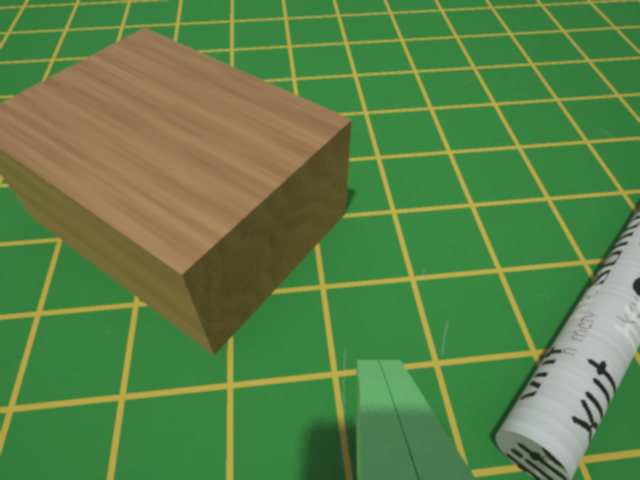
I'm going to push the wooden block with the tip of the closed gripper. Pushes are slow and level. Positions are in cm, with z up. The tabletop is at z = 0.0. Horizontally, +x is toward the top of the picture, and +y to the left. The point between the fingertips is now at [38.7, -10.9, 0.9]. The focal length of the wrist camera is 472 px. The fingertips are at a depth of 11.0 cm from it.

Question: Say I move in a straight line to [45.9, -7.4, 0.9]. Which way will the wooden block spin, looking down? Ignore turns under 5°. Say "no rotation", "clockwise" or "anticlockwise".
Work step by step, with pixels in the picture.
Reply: The push goes from [376, 387] to [253, 173].
In the picture, it goes mostly up.
The center of mass is at [175, 173]. Projected to the push's height, it's at [183, 197].
The push's line passes right of the center of mass.
Pushing up, right of the center of mass, turns it counterclockwise.
Answer: anticlockwise

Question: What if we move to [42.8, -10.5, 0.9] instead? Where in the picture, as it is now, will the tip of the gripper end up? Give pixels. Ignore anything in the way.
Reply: [350, 247]

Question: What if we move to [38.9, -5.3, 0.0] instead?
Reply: [145, 394]
